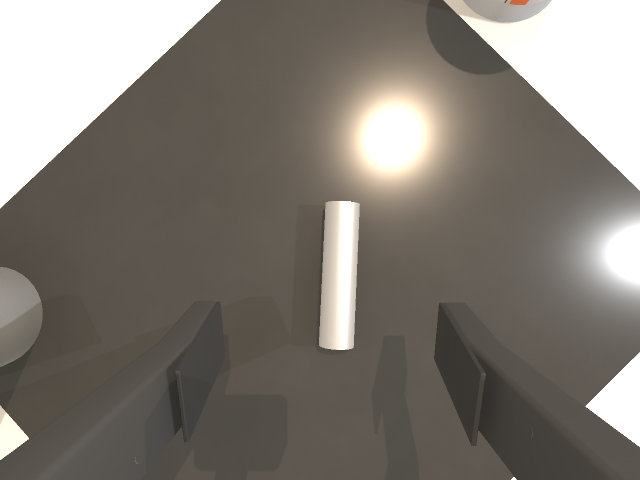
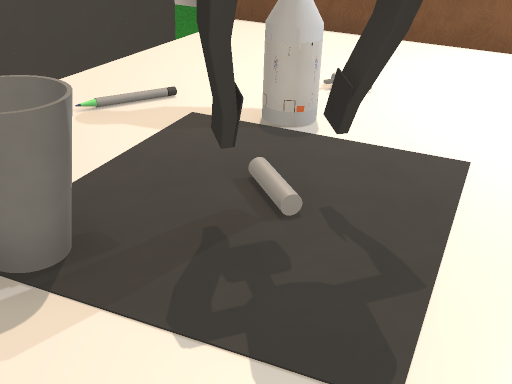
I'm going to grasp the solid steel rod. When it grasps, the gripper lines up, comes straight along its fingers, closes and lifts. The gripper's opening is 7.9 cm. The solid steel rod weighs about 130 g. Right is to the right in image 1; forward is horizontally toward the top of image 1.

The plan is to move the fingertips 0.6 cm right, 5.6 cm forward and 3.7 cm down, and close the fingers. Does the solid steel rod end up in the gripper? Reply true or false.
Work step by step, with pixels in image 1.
Open fingertips: (258, 197) and (426, 196)
Their height above the table: 2.5 cm
Way in: clear.
Between the pads: nothing. They close 0.4 cm short of it.
Answer: false
